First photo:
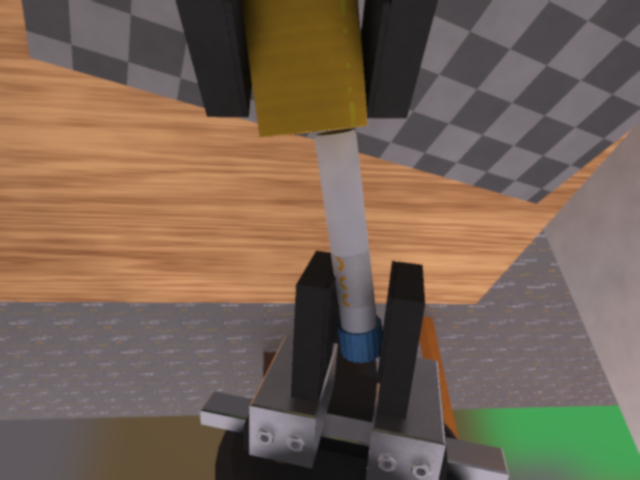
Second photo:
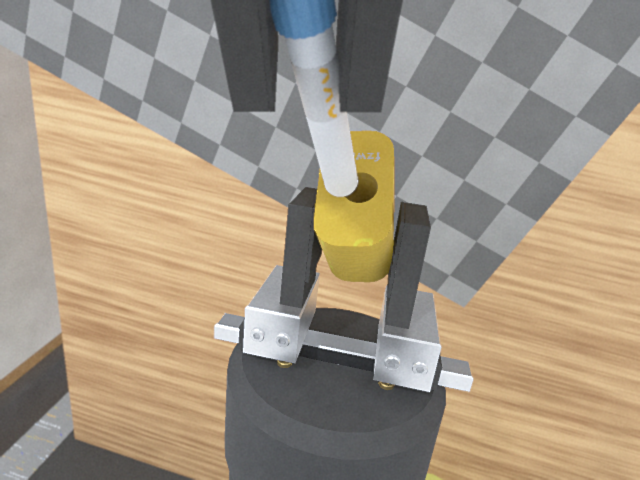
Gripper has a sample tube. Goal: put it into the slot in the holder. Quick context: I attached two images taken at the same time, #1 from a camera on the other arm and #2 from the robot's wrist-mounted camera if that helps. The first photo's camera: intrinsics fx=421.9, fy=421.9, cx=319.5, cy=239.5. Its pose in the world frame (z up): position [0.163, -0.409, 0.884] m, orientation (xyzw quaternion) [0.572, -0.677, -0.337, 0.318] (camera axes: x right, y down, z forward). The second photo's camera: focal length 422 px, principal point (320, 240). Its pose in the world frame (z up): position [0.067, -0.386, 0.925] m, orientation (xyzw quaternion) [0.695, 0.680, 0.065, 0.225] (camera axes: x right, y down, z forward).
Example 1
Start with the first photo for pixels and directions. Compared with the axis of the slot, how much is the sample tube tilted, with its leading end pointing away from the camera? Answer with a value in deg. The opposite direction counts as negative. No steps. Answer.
-6
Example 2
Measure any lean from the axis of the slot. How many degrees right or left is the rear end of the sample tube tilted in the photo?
2° right.
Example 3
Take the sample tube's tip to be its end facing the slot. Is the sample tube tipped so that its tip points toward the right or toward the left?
Its tip points toward the left.
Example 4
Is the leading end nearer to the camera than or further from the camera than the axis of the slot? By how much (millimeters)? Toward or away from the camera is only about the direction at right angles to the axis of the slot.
0 mm
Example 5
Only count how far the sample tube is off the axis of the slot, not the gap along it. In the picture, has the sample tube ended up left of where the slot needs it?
No
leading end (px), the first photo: (334, 132)
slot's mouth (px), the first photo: (311, 131)
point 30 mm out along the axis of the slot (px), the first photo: (325, 262)
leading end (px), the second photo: (341, 184)
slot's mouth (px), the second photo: (359, 187)
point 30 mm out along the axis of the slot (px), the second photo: (349, 112)
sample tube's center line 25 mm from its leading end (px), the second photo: (327, 116)
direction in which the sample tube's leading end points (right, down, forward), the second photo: [0.18, 0.51, 0.84]
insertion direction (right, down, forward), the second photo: [0.16, 0.43, 0.89]
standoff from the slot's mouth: 1 mm
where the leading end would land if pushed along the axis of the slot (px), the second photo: (342, 185)
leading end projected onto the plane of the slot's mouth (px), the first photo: (334, 129)
